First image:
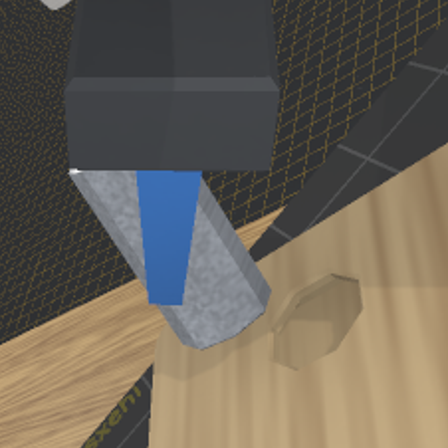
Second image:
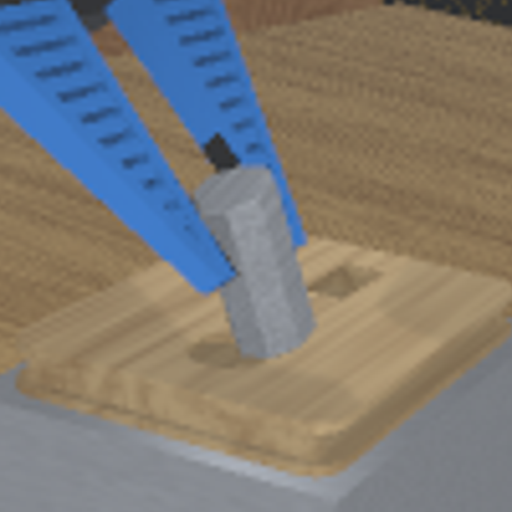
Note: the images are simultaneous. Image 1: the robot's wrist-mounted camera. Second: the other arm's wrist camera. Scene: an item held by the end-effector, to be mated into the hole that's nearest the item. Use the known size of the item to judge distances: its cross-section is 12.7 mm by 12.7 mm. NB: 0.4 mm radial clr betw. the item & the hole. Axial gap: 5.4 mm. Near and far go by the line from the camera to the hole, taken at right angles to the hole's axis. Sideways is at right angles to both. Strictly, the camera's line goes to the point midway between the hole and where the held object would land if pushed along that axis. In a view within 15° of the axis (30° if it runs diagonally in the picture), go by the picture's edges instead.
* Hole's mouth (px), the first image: (312, 317)
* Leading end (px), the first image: (228, 319)
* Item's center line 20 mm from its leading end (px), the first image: (148, 195)
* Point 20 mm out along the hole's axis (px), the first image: (209, 229)
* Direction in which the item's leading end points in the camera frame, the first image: [0.56, 0.77, 0.31]
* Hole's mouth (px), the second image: (230, 349)
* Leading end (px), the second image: (276, 334)
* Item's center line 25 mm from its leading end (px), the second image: (238, 205)
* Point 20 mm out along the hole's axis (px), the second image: (236, 234)
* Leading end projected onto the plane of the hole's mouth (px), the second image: (274, 365)
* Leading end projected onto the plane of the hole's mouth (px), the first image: (254, 340)
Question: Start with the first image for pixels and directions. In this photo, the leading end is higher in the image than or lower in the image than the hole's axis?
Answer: Lower
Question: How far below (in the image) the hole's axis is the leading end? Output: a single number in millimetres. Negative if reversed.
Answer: 7.1
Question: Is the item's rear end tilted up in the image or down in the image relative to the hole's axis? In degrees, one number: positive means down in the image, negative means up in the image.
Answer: -16.9
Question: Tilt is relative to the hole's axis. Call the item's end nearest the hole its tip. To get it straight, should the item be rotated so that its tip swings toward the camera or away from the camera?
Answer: Away from the camera
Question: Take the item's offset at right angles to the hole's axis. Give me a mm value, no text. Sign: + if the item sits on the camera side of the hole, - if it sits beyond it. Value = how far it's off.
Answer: -6.5
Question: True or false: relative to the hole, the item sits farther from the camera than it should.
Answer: True
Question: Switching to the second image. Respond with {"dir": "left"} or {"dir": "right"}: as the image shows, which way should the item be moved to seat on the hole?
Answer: {"dir": "left"}
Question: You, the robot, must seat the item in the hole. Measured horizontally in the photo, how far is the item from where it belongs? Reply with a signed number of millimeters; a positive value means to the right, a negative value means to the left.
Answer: +7.3 mm
